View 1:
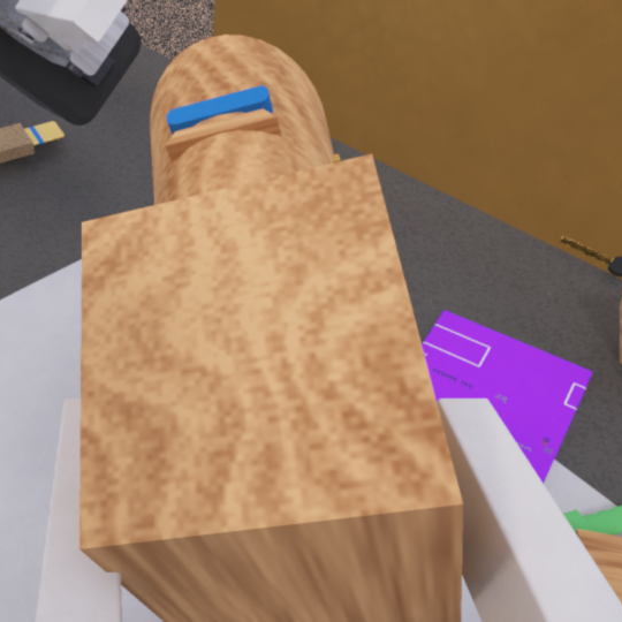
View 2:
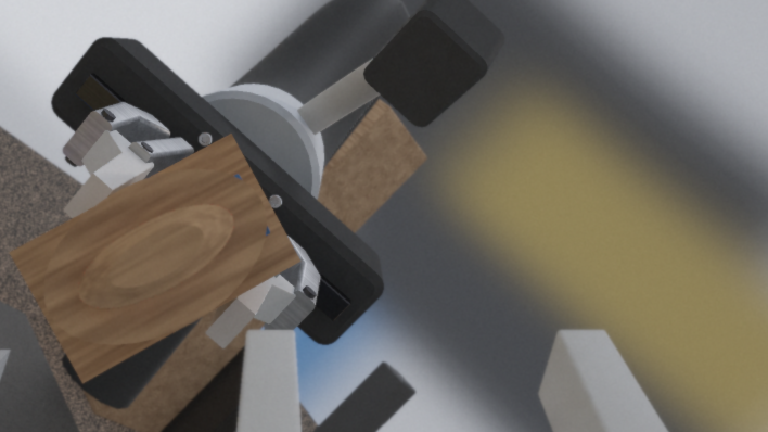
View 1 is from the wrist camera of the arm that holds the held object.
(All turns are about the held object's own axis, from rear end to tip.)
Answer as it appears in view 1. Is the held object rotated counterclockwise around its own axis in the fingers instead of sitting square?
Yes
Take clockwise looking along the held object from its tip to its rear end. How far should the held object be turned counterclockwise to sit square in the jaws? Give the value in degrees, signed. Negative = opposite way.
+20
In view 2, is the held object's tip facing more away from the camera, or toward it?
Toward
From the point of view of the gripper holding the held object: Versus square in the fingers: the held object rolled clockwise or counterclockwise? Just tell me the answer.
Counterclockwise
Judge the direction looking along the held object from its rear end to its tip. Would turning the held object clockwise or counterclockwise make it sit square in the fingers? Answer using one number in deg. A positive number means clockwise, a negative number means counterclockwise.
+20
